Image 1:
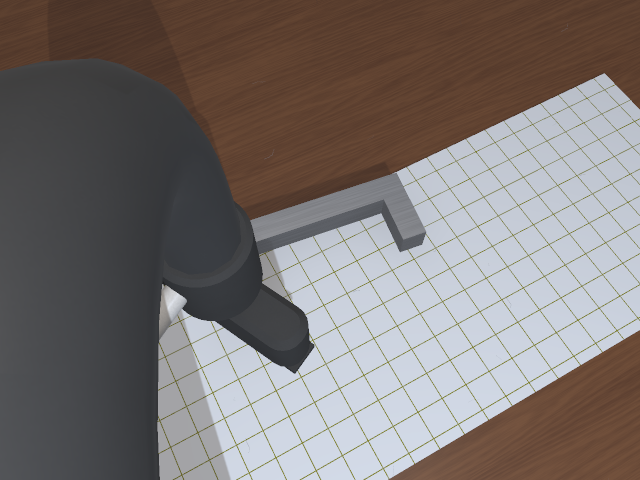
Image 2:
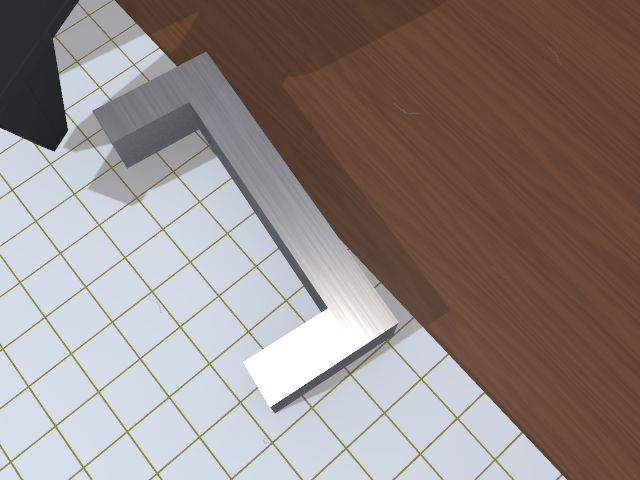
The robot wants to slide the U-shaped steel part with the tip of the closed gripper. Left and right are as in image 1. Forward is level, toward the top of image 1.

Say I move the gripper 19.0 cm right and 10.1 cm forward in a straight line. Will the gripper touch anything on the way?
Yes
